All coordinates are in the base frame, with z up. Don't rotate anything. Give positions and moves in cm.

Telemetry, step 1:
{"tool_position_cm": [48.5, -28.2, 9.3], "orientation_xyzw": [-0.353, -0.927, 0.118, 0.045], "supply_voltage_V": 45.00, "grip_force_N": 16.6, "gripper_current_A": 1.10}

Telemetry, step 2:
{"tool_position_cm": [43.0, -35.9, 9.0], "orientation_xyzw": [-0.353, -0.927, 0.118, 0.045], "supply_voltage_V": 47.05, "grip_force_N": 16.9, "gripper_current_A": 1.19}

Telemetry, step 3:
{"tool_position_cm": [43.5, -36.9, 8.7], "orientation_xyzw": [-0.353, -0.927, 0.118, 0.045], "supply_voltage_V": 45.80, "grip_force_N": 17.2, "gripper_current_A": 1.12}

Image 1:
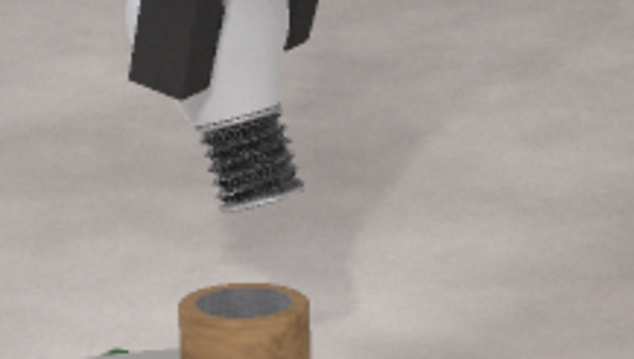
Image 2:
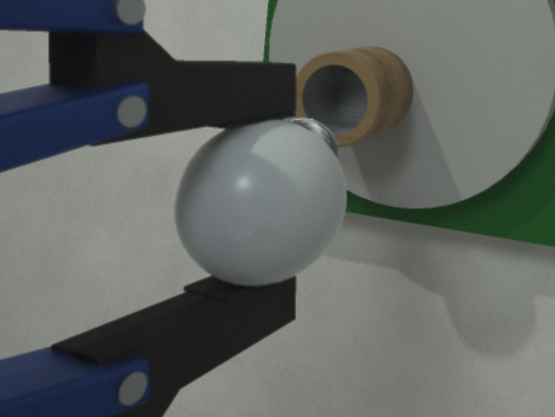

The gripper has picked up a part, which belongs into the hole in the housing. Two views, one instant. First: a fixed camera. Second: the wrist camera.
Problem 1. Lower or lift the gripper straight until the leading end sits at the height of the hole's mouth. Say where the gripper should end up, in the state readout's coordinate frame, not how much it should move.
[43.5, -36.9, 7.0]

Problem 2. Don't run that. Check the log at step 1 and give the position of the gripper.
[48.5, -28.2, 9.3]
